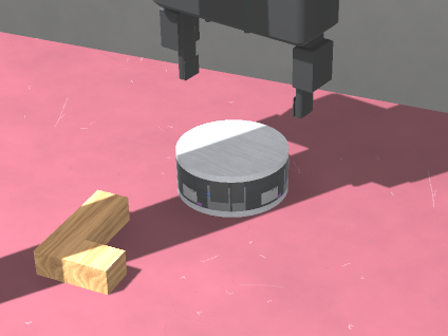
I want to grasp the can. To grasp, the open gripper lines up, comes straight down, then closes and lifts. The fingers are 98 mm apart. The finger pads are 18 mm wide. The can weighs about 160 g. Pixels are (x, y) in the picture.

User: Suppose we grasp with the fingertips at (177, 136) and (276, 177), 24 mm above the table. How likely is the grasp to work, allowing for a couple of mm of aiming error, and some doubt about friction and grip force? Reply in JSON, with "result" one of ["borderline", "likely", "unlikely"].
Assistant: {"result": "borderline"}
